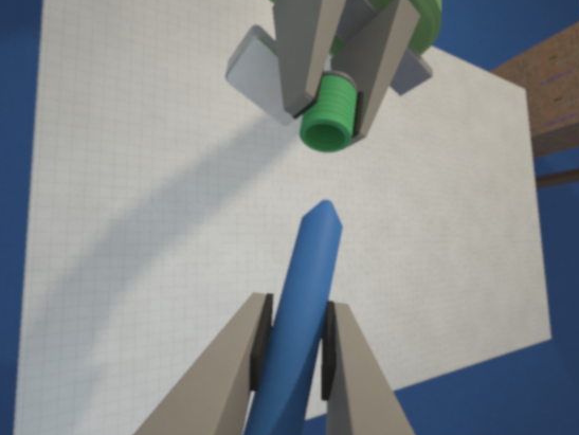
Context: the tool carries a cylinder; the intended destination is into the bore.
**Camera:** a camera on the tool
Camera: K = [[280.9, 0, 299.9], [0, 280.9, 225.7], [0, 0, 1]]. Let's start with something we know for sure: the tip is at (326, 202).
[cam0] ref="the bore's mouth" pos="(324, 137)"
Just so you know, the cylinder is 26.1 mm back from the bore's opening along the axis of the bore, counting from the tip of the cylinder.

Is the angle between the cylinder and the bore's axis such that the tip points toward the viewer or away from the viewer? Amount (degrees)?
5° away
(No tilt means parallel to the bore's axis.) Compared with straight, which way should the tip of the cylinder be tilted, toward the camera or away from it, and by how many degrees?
Toward the camera, 5°
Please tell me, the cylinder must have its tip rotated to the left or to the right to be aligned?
To the left.
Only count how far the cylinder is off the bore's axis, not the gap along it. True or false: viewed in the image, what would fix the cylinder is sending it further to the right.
False
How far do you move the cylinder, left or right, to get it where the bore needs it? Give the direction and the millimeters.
4.2 mm left
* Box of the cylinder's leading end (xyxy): [321, 199, 332, 205]
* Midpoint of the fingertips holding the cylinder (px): (298, 312)
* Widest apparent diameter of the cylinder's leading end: 12 px
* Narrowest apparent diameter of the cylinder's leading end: 6 px
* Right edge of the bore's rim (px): (345, 140)
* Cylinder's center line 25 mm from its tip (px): (310, 271)
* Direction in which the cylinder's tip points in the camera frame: [0.24, -0.88, 0.42]
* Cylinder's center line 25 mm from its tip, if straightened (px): (316, 274)
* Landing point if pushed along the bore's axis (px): (335, 139)
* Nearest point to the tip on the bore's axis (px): (314, 200)
